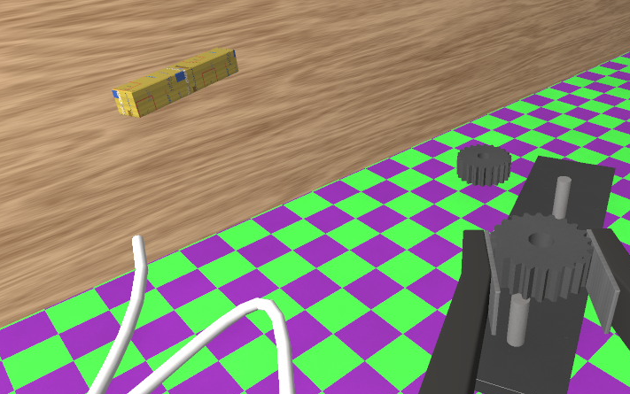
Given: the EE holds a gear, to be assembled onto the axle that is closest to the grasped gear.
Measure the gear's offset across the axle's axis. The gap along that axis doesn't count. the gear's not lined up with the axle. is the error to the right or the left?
to the right
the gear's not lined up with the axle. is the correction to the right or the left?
to the left
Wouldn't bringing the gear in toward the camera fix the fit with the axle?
No
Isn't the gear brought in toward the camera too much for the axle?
Yes
